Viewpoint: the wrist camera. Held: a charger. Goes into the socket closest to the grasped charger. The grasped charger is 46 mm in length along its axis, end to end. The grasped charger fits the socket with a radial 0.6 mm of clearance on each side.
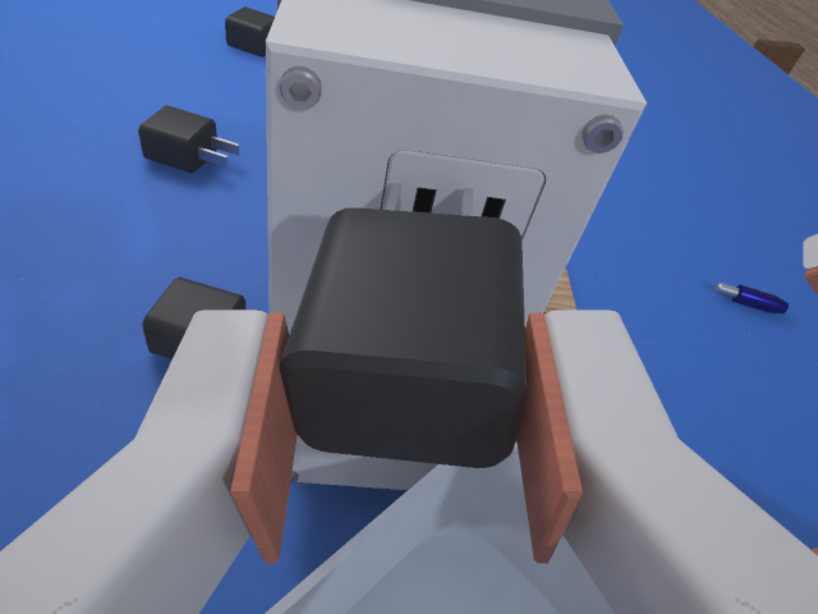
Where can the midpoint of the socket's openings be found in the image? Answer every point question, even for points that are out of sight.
(456, 211)
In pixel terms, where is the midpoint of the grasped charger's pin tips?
(432, 199)
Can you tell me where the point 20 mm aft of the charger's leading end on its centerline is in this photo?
(421, 276)
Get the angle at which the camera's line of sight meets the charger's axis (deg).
36
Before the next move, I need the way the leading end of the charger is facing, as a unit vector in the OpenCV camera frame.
[0.12, -0.71, 0.69]
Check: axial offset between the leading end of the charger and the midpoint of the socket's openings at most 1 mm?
yes
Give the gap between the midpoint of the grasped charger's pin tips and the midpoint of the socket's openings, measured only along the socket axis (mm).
1.0
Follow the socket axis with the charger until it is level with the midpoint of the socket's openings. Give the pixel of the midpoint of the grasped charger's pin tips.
(432, 196)
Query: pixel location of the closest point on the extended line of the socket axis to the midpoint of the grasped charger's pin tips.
(457, 215)
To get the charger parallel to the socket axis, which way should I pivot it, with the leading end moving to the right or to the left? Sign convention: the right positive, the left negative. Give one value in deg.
-6
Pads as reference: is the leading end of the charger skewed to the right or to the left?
right
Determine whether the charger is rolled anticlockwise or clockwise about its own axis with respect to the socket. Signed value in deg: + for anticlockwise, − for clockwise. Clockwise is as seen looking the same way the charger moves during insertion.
9
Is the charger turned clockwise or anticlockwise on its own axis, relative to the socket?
anticlockwise
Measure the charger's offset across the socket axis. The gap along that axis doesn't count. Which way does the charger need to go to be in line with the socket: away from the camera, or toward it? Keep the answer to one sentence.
It needs to go away from the camera.
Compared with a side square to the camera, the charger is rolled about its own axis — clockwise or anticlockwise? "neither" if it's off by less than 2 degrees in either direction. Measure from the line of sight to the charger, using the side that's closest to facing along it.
anticlockwise
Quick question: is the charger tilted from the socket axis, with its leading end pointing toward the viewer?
no
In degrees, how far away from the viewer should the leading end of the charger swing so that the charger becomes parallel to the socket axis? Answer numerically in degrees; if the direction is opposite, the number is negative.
-2
